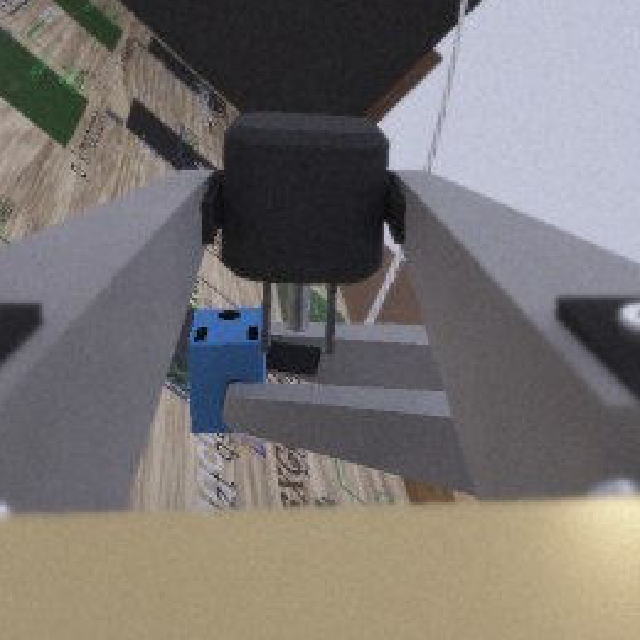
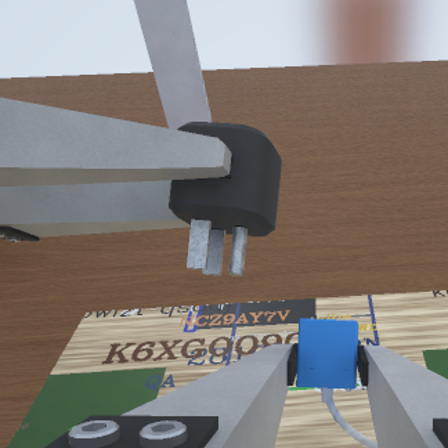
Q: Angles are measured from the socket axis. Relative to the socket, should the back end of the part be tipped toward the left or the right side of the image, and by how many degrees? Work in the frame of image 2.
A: Toward the left side, 2.9 degrees

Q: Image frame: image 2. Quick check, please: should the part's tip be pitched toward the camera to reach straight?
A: Yes

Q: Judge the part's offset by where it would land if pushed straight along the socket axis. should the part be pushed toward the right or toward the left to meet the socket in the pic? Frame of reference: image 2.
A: toward the right

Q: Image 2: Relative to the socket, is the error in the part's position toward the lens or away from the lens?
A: Toward the lens

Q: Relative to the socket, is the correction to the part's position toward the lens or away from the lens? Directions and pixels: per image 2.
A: Away from the lens

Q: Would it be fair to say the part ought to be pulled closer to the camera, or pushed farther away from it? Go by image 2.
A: pushed
